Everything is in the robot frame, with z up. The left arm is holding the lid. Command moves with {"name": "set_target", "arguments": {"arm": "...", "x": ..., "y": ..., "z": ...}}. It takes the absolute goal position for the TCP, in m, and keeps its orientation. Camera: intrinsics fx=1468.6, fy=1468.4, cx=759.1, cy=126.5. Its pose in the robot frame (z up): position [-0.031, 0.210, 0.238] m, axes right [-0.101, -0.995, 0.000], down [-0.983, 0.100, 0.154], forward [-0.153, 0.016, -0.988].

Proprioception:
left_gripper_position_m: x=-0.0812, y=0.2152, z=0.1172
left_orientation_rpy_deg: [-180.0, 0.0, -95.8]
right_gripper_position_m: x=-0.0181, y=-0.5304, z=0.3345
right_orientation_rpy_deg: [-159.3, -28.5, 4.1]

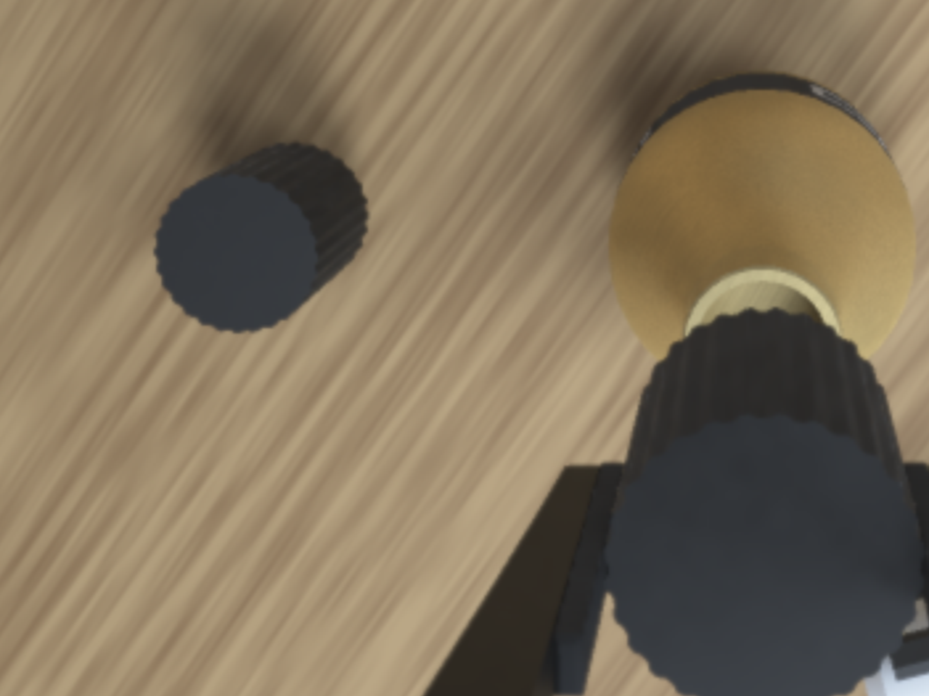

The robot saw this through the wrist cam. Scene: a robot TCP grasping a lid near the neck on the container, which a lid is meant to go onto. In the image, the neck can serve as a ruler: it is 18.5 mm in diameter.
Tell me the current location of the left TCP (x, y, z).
x=-0.0812, y=0.2152, z=0.1172
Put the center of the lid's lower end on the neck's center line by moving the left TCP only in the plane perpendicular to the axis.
{"name": "set_target", "arguments": {"arm": "left", "x": -0.0820, "y": 0.2153, "z": 0.1172}}
